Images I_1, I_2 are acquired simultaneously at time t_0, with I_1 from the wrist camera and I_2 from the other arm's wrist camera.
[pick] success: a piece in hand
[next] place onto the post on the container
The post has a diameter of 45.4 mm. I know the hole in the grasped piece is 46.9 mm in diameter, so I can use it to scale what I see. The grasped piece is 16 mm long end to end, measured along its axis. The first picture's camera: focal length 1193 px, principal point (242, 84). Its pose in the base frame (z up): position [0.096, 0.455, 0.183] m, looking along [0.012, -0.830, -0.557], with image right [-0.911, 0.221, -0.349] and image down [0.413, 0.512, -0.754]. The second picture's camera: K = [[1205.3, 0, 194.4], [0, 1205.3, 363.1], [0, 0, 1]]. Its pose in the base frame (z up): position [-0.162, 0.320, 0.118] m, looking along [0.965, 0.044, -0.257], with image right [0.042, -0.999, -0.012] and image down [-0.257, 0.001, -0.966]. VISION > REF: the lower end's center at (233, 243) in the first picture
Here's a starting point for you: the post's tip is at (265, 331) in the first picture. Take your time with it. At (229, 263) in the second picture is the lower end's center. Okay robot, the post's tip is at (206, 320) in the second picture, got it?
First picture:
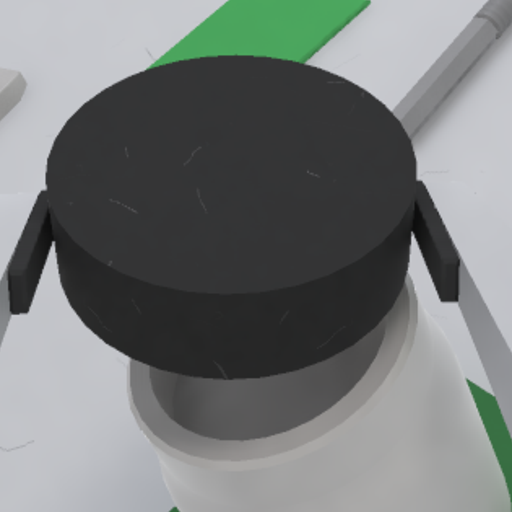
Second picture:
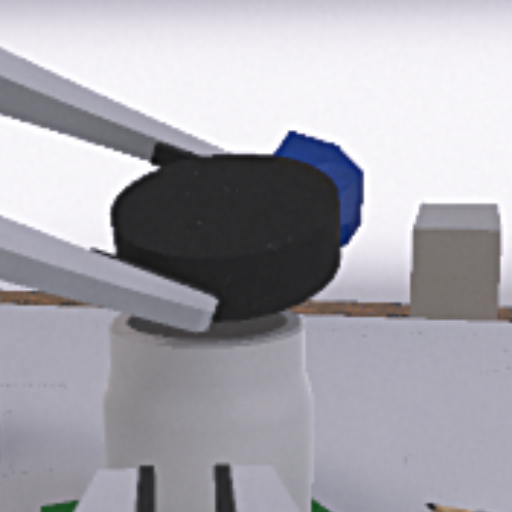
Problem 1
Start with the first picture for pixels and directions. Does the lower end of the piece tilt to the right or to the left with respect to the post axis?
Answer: Left
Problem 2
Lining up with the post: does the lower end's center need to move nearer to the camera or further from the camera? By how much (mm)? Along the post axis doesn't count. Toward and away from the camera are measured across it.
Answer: Nearer, 5 mm
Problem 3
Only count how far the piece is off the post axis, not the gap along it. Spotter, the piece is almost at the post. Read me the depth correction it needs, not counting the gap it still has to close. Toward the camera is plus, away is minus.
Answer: +5 mm
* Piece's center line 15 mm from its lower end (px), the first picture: (231, 162)
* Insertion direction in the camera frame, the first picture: [0.35, 0.75, 0.56]
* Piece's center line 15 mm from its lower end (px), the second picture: (223, 203)
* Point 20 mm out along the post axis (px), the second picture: (206, 233)
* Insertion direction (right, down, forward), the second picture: [0.01, 0.97, 0.26]
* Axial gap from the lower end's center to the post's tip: 13 mm
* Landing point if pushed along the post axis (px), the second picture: (229, 321)
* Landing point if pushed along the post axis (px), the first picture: (264, 304)
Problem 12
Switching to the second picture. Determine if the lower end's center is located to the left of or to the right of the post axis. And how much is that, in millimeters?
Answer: Right, 5 mm
